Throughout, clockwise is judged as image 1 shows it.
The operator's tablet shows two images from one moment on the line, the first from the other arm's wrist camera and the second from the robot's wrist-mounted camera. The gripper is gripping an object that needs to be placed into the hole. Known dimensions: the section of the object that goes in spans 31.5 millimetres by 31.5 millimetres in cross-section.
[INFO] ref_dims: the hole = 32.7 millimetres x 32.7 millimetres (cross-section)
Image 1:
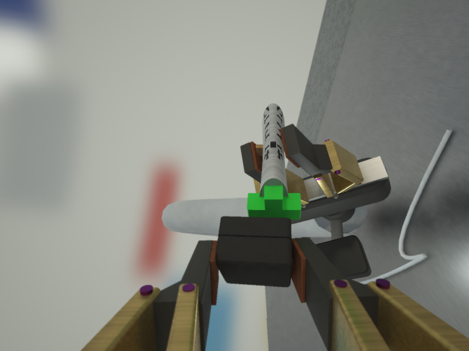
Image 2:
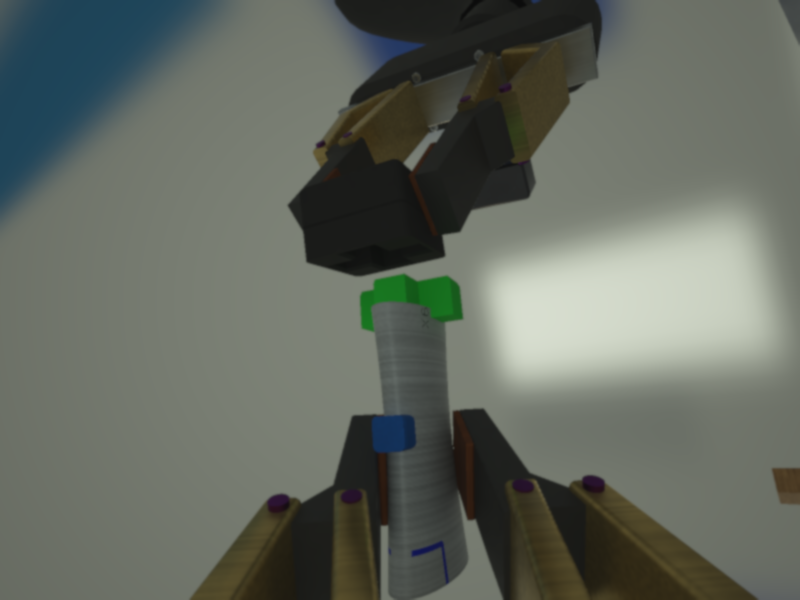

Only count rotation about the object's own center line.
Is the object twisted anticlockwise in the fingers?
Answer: No
